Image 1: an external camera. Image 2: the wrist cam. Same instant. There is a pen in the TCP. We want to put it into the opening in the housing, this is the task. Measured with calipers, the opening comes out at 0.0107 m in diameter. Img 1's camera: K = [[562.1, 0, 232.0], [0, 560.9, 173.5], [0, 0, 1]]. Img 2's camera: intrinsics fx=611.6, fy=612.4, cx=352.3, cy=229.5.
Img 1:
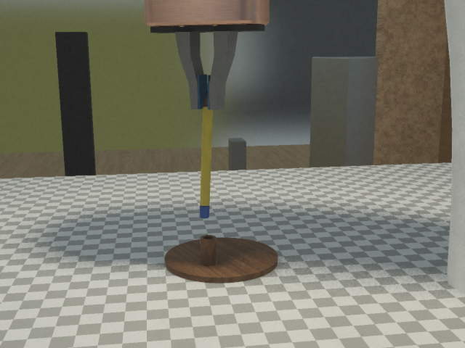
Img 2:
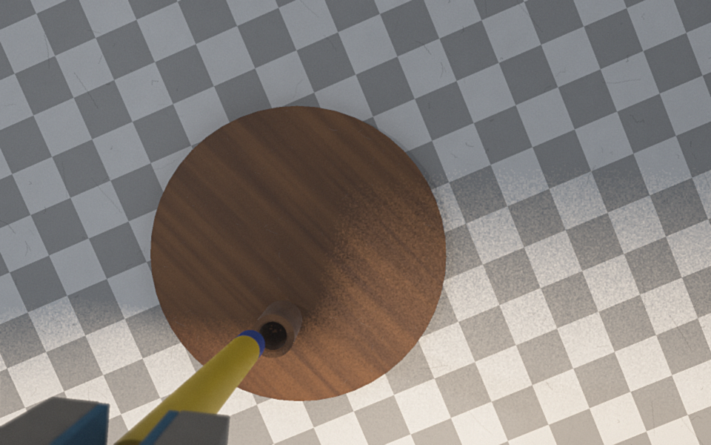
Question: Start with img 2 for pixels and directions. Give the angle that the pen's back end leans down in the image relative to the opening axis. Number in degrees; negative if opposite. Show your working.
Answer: Leading end at (250, 344)
50 mm back along its center line: (219, 378)
If it were straight, that would be at (214, 394)
The difference has a component of 16.3 px up in the image
At about 3.88 px/mm, that's 16.3 / 3.88 = 4.2 mm
Its back end leans asin(4.2 / 50) = 5° that way, so its leading end points down in the image
So: -5
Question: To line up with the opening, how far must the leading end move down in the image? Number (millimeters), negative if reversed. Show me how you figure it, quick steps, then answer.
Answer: Leading end at (250, 344), opening at (272, 336)
Gap along the axis ≈ 20.2 mm
Pushed straight in, it lands at (260, 330)
Its miss has a component of 5.9 px up in the image
Scale that way ≈ 2.68 px/mm
Offset = 5.9 / 2.68 = 2.2 mm
So: 2.2
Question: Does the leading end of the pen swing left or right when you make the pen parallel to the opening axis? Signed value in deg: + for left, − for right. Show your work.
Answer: Leading end at (250, 344)
50 mm back along its center line: (219, 378)
If it were straight, that would be at (214, 394)
The difference has a component of 4.9 px right
At about 3.94 px/mm, that's 4.9 / 3.94 = 1.2 mm
Its back end leans asin(1.2 / 50) = 1° that way, so its leading end points left
So: -1
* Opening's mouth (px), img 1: (208, 237)
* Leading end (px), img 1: (204, 217)
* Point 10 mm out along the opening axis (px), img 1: (207, 228)
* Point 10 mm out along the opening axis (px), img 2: (268, 343)
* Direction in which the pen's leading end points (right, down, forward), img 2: [-0.01, 0.02, 1.00]
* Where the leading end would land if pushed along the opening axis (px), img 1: (204, 236)
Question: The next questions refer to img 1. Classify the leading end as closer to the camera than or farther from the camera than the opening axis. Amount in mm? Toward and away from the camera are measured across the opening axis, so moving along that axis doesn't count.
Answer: Farther, 3.4 mm
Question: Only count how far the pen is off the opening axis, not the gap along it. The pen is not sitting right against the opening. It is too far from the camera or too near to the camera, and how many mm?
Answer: Too far from the camera, by 3.4 mm.
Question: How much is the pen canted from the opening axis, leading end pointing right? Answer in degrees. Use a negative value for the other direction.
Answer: -3
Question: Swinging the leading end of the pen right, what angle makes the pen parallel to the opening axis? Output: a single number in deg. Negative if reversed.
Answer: 3
